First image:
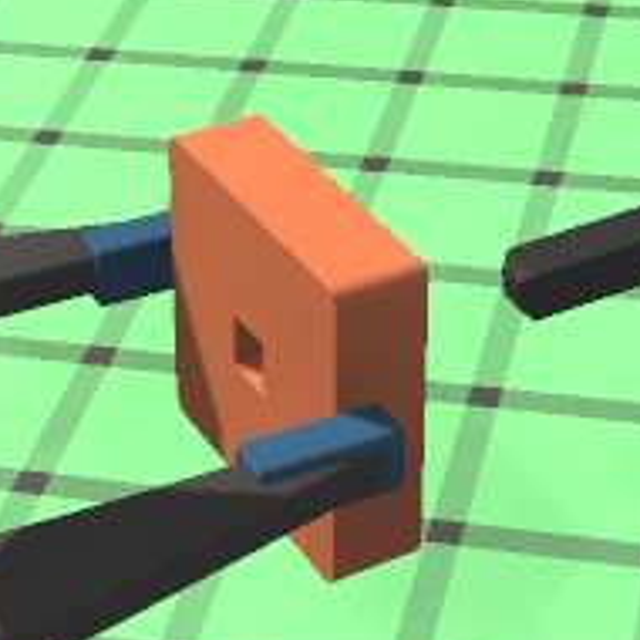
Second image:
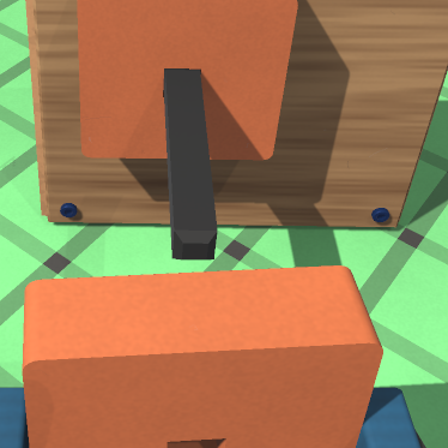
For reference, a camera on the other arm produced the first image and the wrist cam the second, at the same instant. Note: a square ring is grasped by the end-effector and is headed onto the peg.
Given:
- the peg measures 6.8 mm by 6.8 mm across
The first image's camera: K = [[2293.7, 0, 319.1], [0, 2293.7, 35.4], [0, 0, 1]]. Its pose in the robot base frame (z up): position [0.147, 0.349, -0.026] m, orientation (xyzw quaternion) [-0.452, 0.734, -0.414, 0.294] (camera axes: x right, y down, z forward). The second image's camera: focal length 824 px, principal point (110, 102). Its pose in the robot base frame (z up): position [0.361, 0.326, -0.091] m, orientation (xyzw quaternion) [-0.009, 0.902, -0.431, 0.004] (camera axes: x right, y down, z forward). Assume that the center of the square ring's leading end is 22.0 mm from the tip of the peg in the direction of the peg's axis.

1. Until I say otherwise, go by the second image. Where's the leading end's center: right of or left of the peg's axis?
left

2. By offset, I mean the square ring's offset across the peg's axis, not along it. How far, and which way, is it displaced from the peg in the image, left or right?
3 mm left

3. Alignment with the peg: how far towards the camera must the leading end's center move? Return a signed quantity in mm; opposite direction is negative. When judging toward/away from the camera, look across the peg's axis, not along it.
0

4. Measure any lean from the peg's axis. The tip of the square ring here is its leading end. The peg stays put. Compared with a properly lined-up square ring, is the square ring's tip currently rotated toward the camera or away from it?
The tip is rotated 3.3° away from the camera.

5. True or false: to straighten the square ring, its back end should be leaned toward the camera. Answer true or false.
false

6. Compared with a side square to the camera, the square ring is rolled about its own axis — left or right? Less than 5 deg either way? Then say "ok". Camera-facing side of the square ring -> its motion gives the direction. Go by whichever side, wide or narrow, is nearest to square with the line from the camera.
right

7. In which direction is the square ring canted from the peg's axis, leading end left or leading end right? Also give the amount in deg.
5.1 deg left
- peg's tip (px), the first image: (510, 288)
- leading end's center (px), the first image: (337, 327)
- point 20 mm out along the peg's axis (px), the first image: (363, 336)
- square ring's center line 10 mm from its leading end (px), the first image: (263, 350)
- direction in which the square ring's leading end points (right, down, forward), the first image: [0.87, -0.22, 0.44]
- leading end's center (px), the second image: (182, 375)
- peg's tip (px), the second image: (194, 251)
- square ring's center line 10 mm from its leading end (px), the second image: (192, 442)
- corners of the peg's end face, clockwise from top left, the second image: (183, 243), (208, 243), (206, 260), (181, 259)
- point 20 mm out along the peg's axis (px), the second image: (203, 363)
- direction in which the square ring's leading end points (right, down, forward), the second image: [-0.06, -0.57, 0.82]
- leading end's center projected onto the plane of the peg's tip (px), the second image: (175, 250)
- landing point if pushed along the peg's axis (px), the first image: (498, 274)

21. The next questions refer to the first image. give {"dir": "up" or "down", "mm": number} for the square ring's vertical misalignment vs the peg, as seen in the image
{"dir": "up", "mm": 2}

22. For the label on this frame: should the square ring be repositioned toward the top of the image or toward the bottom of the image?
Bottom
